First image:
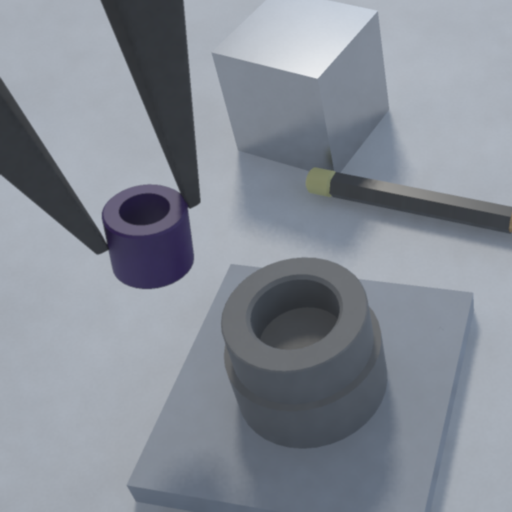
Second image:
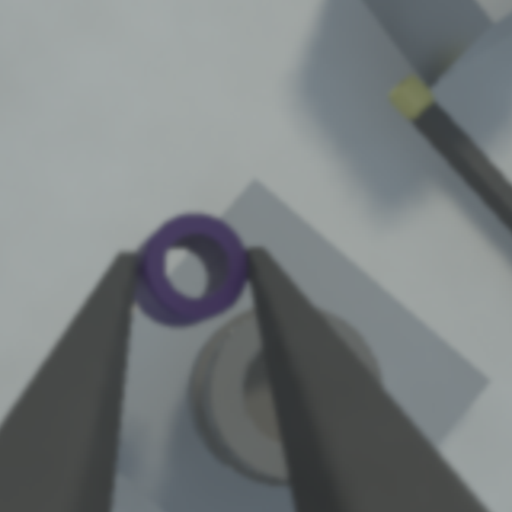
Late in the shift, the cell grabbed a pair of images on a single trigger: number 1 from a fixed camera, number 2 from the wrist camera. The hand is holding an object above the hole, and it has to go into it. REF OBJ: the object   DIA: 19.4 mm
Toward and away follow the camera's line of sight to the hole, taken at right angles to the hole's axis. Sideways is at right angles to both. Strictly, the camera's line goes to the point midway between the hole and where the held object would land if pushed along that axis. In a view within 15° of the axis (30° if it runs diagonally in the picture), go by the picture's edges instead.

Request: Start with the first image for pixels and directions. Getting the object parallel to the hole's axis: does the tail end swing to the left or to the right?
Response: left
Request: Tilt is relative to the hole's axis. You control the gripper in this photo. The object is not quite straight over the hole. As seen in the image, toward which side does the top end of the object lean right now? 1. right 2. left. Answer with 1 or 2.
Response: 1
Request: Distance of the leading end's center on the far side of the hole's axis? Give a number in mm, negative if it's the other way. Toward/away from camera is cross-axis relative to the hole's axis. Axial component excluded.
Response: 18.2
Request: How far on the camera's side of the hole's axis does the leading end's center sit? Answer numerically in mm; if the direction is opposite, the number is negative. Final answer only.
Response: -18.2
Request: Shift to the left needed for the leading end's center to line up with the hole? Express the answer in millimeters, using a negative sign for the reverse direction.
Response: -28.2
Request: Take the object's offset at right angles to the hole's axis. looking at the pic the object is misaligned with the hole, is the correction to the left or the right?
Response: to the right
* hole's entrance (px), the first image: (294, 310)
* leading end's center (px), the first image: (153, 260)
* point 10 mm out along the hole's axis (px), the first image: (287, 284)
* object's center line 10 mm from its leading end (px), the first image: (148, 229)
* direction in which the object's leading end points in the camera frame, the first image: [-0.06, 0.77, 0.64]
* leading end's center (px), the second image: (177, 278)
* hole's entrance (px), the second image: (297, 392)
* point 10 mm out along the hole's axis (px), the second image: (307, 391)
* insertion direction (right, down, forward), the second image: [-0.03, 0.12, 0.99]
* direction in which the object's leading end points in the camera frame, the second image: [-0.18, 0.12, 0.98]
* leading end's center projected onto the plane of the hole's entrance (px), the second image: (172, 287)
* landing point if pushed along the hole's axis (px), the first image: (167, 296)
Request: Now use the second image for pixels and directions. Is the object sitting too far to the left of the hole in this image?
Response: Yes
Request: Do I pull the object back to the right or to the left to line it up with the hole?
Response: right
